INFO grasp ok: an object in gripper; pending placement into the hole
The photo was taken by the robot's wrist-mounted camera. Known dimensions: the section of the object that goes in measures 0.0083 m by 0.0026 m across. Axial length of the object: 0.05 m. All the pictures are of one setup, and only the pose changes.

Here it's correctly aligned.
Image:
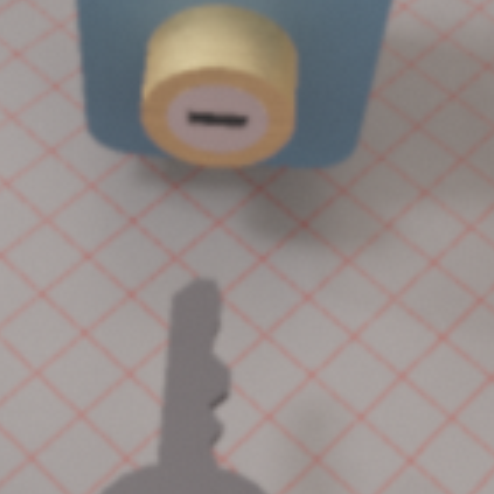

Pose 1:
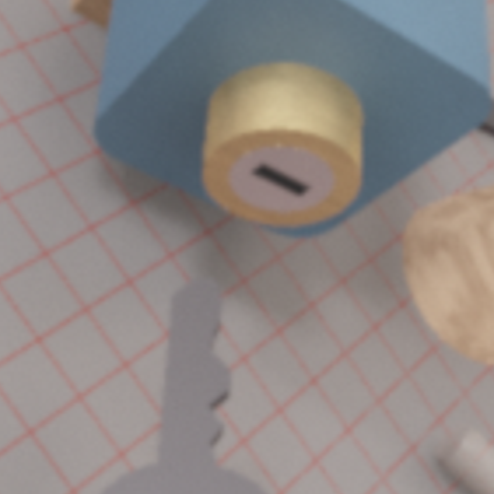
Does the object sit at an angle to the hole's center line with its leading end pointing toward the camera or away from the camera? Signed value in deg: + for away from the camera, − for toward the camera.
0
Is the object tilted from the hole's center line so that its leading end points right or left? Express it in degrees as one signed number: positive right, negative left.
-1
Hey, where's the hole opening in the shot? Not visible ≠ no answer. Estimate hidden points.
[281, 179]
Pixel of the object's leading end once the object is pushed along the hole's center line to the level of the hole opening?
[214, 177]
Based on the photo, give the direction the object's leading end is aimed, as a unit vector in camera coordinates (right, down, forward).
[0.05, -0.88, 0.46]
